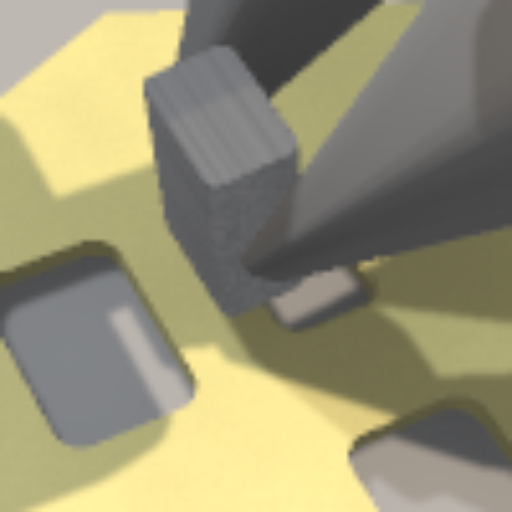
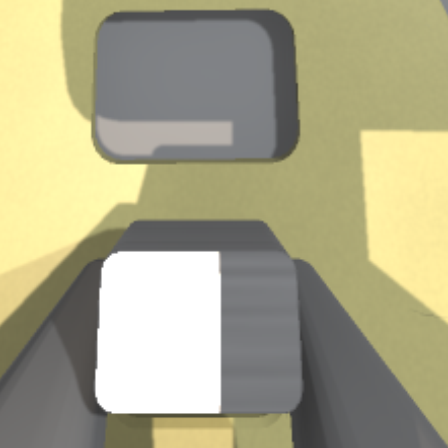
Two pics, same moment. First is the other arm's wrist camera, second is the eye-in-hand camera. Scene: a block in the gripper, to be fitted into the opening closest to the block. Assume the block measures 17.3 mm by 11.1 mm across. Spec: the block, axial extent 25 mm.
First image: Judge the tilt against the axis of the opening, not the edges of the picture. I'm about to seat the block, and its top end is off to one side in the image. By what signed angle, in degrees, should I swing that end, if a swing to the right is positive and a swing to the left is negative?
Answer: 7°
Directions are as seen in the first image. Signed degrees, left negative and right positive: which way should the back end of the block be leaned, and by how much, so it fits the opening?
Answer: +7°
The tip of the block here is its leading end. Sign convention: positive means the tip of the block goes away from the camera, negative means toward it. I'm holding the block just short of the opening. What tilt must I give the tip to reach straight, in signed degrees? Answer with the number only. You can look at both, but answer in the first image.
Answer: -3
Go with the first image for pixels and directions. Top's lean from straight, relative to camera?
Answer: 3° toward the camera.
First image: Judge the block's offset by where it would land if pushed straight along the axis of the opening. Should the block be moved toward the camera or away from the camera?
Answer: away from the camera
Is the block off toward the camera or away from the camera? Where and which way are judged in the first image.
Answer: toward the camera
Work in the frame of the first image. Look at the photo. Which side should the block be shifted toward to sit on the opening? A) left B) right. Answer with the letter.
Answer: B
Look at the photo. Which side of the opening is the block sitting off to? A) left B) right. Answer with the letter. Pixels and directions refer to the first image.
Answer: A
